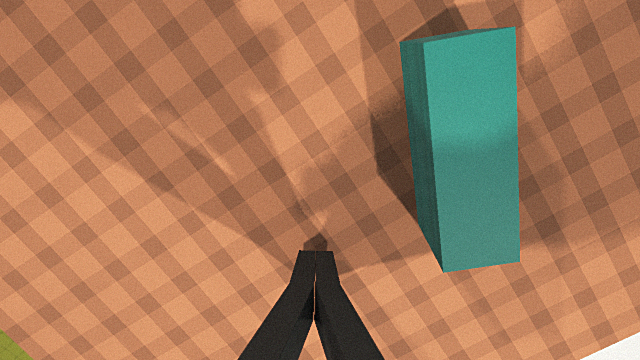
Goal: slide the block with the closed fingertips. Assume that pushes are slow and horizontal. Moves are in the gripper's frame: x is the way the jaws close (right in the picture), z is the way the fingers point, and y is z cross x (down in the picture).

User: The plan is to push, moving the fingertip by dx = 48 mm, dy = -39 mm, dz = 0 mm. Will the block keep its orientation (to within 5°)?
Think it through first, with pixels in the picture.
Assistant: The push goes from (315, 267) to (454, 174).
In the picture, it goes mostly right.
The center of mass is at (456, 146). Projected to the push's height, it's at (445, 137).
The push's line passes below the center of mass.
Pushing right, below the center of mass, turns it counterclockwise.
Answer: No
